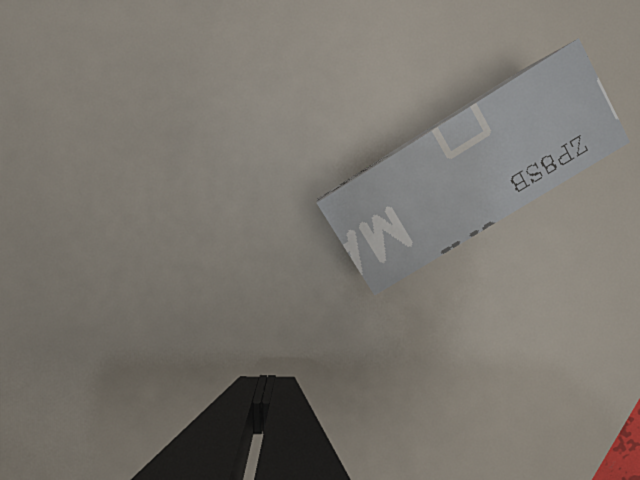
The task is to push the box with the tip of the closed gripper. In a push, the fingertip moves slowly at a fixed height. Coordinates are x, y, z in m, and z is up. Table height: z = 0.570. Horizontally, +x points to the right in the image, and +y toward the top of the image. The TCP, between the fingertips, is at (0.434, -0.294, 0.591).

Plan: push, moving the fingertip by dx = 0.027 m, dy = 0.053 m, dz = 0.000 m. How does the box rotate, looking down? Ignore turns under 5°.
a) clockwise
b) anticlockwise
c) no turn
a

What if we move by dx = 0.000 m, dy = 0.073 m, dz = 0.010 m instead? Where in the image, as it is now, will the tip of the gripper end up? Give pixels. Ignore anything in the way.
(257, 142)

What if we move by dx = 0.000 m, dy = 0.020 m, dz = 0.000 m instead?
(266, 327)
